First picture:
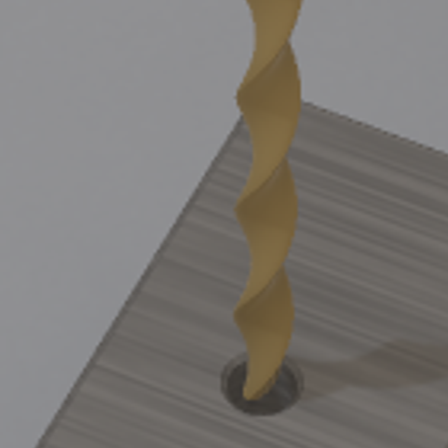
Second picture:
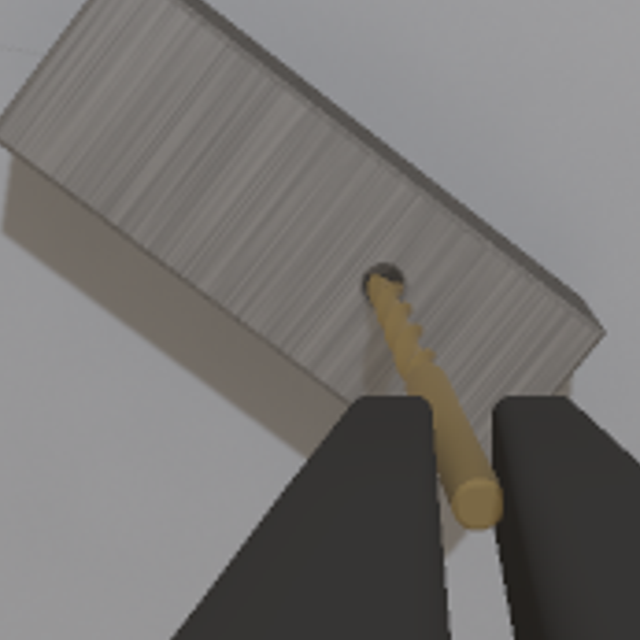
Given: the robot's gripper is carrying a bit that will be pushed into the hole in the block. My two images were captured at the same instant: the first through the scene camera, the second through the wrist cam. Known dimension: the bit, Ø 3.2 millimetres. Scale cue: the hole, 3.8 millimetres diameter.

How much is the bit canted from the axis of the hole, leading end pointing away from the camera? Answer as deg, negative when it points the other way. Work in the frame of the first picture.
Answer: -3
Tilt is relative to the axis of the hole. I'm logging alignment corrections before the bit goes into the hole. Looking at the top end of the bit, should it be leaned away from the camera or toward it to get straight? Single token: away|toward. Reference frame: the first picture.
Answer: toward
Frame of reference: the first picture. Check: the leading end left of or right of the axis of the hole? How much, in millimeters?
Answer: 0 mm
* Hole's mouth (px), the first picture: (262, 382)
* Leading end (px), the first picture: (261, 380)
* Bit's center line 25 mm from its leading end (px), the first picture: (269, 46)
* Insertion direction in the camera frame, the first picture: [0.03, 0.52, 0.85]
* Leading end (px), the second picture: (383, 287)
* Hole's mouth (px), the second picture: (383, 286)
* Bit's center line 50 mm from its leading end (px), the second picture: (455, 451)
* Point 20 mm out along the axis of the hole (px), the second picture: (391, 336)
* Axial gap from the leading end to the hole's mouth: 0 mm
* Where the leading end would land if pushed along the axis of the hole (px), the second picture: (383, 286)
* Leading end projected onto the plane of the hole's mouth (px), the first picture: (261, 382)
